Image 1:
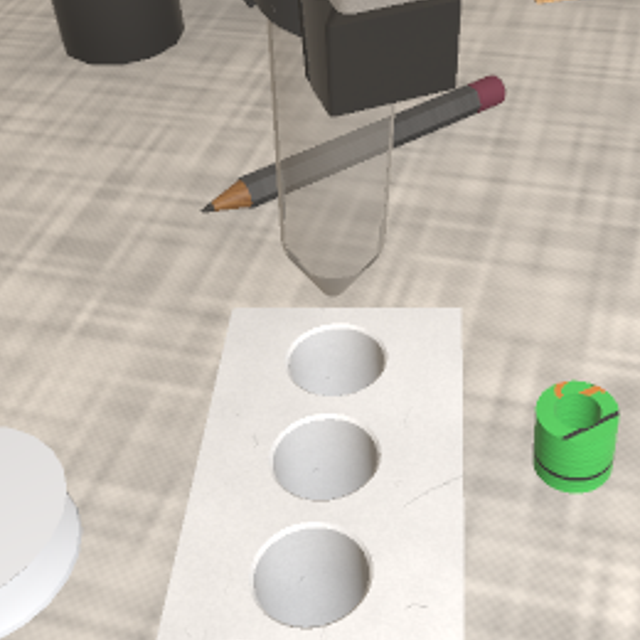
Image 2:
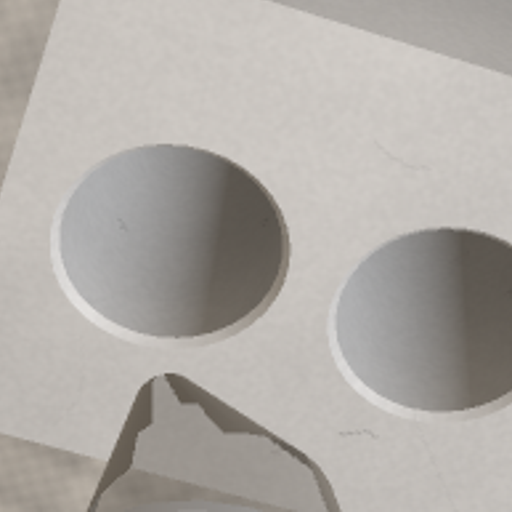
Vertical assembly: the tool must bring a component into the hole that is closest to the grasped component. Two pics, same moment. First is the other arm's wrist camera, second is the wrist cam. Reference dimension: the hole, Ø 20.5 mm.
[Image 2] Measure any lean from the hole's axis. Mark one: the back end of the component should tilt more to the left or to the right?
left

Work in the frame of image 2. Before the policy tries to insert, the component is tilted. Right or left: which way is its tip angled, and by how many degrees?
Left, 16 degrees

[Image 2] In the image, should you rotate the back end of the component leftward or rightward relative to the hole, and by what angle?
Leftward, 16°

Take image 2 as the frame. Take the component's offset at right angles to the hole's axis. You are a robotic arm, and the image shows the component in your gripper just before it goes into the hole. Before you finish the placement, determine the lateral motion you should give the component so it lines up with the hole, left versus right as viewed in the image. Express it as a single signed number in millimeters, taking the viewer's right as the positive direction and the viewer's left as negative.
-2.0 mm

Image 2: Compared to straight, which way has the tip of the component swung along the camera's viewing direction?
Away from the camera

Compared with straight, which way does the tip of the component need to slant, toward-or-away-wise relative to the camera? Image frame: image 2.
Toward the camera

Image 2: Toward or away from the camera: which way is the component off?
Toward the camera

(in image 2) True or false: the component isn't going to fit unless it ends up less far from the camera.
False

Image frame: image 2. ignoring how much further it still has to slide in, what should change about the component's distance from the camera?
make it farther
